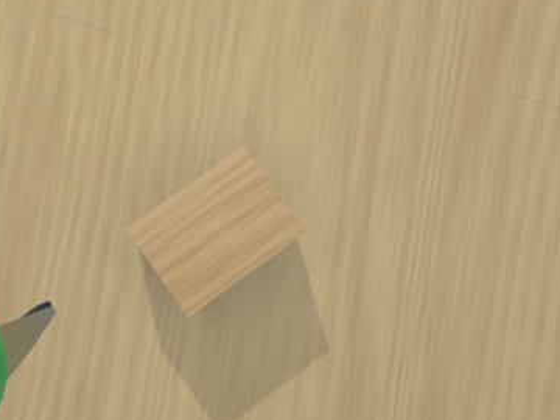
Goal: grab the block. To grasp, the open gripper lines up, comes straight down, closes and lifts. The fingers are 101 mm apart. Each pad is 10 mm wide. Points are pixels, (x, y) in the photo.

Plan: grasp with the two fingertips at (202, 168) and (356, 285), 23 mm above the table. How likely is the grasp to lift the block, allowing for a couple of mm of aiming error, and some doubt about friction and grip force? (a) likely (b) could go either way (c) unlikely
b
